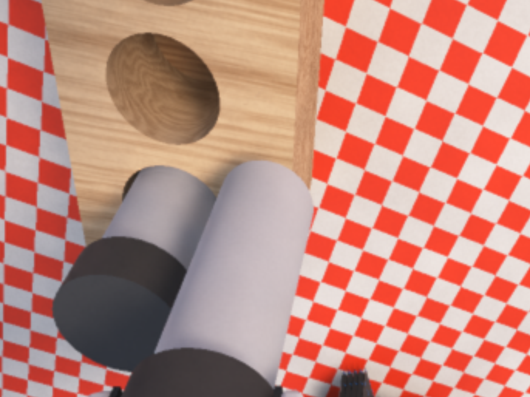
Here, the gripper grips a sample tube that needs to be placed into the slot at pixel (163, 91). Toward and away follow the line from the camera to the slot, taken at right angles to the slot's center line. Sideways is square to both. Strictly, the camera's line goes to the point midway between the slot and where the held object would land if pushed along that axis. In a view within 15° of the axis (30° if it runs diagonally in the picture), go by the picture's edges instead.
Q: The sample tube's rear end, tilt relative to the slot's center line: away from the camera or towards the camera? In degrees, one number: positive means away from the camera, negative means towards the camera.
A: 0
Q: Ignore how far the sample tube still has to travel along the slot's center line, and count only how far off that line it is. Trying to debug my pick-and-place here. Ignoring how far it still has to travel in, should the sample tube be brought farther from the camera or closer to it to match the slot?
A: Closer
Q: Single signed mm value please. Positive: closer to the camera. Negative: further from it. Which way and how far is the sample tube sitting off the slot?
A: -7.2
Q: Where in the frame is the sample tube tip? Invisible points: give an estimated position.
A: [268, 201]
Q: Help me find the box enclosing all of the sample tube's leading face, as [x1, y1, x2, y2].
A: [227, 162, 309, 236]
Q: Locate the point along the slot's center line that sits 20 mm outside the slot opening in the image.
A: [137, 134]
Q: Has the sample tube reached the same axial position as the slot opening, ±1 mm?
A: No
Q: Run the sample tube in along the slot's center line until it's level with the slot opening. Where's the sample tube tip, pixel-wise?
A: [273, 185]
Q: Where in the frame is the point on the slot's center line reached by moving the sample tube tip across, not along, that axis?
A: [154, 106]
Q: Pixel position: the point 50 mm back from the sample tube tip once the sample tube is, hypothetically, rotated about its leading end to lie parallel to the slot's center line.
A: [224, 344]
